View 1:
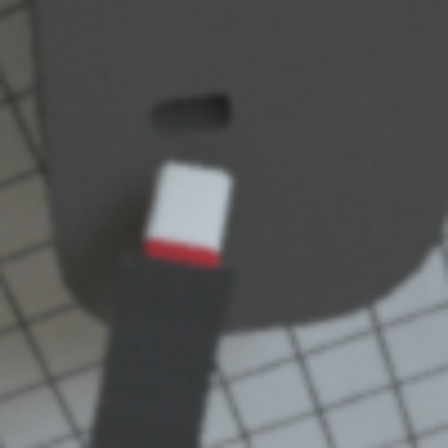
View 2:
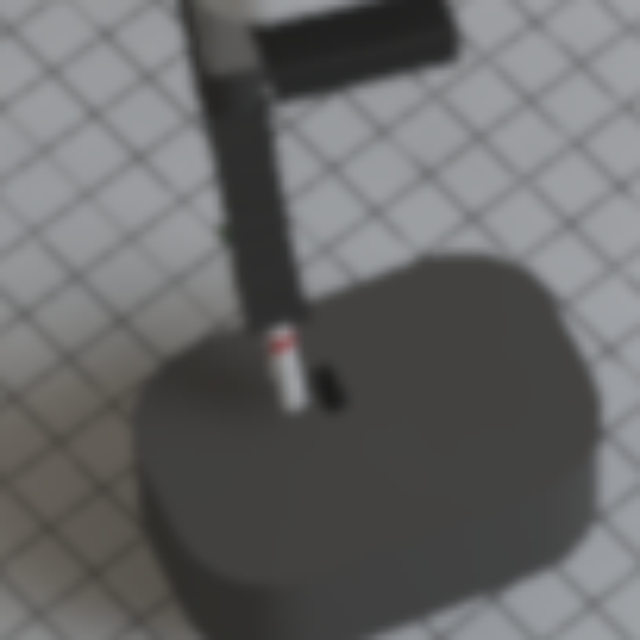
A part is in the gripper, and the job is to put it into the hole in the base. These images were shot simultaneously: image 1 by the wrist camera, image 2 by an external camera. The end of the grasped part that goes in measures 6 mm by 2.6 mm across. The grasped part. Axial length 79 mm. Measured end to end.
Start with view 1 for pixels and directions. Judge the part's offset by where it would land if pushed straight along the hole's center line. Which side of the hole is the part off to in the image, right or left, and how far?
Left, 0.9 mm
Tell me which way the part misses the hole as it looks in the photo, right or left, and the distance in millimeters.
Left, 0.9 millimeters
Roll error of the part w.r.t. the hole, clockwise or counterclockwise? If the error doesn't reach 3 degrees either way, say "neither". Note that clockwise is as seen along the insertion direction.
clockwise
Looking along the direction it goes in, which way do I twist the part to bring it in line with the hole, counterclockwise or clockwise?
Twist it 11° counterclockwise.
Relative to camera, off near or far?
Far
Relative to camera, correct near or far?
Near
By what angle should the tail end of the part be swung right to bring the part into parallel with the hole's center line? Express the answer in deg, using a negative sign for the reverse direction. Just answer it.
14
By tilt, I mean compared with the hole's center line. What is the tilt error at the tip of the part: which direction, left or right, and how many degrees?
Right, 14°
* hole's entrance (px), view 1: [191, 115]
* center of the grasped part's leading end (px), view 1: [194, 180]
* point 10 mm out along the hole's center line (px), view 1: [206, 185]
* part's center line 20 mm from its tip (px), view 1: [164, 334]
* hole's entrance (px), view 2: [327, 388]
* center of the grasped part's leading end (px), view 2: [289, 392]
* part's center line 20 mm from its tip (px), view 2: [266, 274]
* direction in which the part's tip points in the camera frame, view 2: [0.07, 0.61, 0.79]
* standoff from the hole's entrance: 2.4 mm
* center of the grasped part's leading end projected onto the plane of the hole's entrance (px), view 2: [290, 402]
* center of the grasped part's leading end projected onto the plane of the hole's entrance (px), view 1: [190, 164]
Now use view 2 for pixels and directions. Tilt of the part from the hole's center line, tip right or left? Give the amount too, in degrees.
6 degrees right
